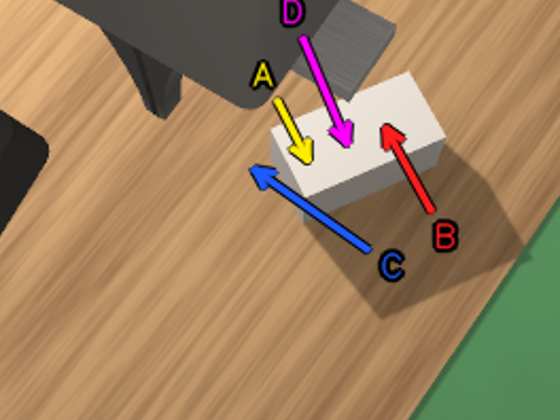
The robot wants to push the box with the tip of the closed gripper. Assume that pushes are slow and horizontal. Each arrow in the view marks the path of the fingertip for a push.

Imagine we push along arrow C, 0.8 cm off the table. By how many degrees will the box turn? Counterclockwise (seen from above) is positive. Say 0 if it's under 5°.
-34
